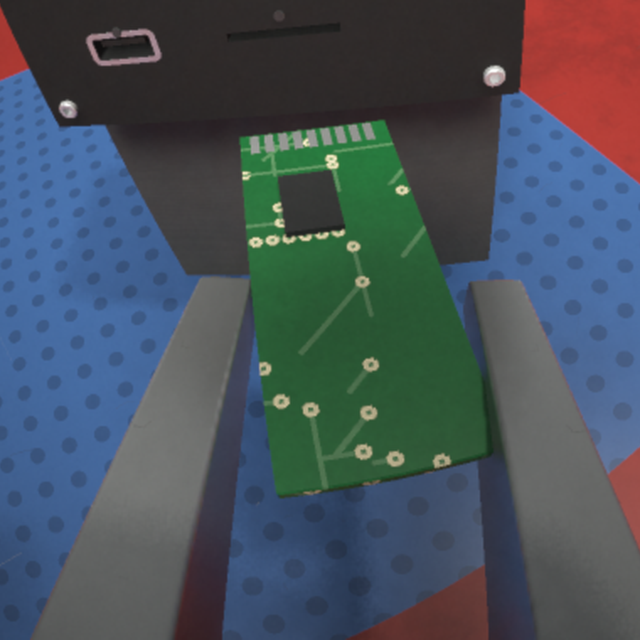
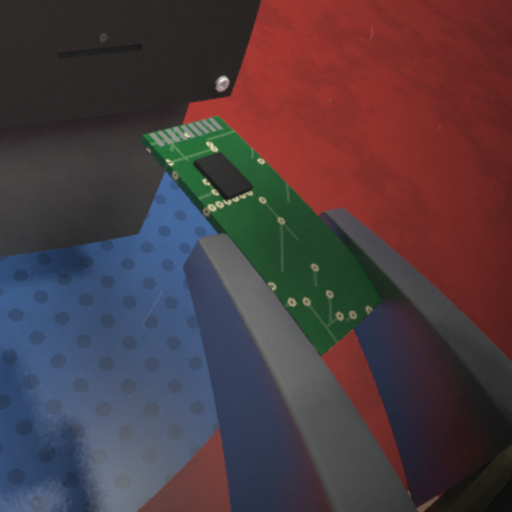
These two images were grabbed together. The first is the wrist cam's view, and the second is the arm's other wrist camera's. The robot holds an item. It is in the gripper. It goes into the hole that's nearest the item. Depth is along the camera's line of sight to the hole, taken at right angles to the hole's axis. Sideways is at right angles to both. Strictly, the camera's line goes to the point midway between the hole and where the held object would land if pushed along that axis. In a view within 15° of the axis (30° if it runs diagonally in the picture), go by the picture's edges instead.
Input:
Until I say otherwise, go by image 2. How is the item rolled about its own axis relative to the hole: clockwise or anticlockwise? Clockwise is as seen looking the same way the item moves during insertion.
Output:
clockwise
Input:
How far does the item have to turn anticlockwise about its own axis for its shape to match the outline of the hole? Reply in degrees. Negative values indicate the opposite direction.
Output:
+7
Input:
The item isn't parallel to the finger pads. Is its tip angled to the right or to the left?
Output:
left
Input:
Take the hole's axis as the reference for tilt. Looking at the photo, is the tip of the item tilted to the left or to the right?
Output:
To the left.
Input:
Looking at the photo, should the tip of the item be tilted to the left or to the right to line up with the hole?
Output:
To the right.
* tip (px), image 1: [312, 132]
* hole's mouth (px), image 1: [283, 32]
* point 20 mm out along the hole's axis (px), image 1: [269, 106]
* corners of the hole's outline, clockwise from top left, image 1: [226, 33], [339, 22], [341, 31], [228, 42]
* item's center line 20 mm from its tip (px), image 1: [336, 238]
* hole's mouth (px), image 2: [100, 51]
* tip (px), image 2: [181, 127]
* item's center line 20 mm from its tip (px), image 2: [247, 197]
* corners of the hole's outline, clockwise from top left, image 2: [57, 52], [142, 43], [140, 50], [56, 59]
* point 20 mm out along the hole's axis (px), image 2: [134, 110]
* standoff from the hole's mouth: 27.0 mm
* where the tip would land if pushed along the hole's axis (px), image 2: [129, 47]
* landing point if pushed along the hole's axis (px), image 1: [321, 27]
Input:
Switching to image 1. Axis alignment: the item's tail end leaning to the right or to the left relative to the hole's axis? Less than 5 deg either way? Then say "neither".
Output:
right
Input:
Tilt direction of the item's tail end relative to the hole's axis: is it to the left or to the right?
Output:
right
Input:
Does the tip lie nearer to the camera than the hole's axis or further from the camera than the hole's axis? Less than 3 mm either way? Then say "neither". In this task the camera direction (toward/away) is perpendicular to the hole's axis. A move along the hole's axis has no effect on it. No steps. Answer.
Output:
neither
